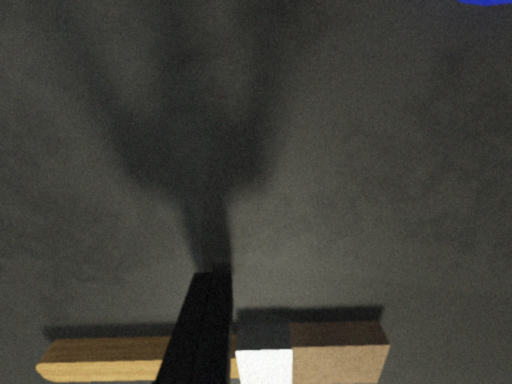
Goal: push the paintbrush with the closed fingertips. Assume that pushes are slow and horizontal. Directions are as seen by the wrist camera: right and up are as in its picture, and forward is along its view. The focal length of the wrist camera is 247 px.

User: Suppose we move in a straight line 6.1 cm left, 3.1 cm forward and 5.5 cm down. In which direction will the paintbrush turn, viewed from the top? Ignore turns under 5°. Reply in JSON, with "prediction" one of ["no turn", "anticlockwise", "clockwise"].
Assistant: {"prediction": "anticlockwise"}

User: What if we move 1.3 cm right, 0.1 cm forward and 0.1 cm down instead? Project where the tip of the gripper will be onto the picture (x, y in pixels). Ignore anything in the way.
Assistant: [245, 289]

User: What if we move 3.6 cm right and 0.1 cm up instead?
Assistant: [300, 286]

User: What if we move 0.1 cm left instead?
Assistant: [212, 288]
